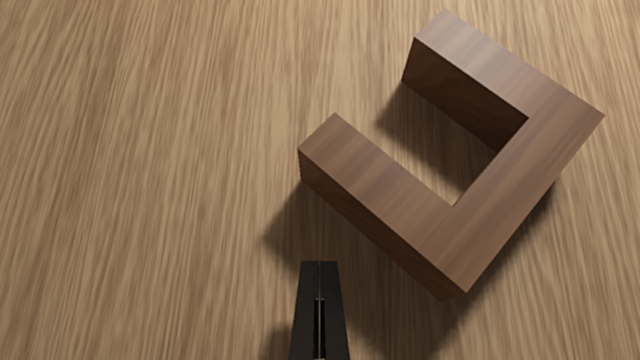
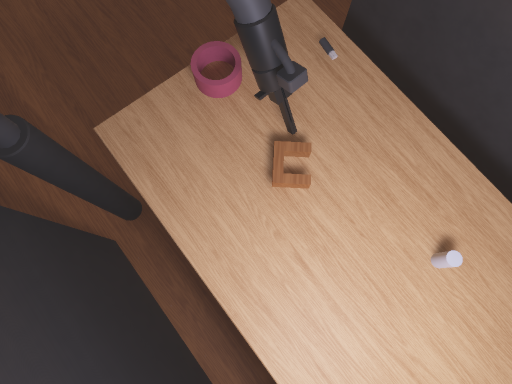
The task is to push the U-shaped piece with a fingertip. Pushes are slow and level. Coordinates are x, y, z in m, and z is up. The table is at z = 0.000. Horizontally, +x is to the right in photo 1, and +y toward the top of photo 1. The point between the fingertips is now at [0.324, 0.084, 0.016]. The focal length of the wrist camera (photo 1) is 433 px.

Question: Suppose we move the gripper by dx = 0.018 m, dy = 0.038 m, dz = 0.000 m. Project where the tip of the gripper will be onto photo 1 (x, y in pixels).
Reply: [368, 178]

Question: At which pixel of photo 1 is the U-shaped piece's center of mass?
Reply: [455, 159]

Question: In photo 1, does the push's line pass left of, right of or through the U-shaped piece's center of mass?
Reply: Left of it

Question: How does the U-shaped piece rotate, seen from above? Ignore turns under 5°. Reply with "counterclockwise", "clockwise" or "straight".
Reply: clockwise
